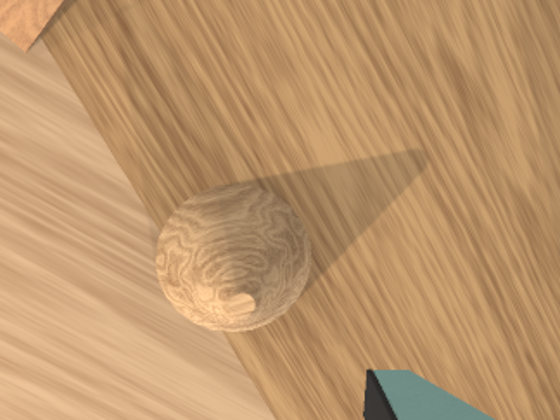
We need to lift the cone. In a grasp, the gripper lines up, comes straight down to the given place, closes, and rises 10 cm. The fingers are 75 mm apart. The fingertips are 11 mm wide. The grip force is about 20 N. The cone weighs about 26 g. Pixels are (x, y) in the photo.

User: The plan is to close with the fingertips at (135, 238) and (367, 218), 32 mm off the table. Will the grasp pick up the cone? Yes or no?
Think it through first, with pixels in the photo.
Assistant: Way in: clear.
Between the pads: nothing. They close 6 mm to the side of it.
Answer: No
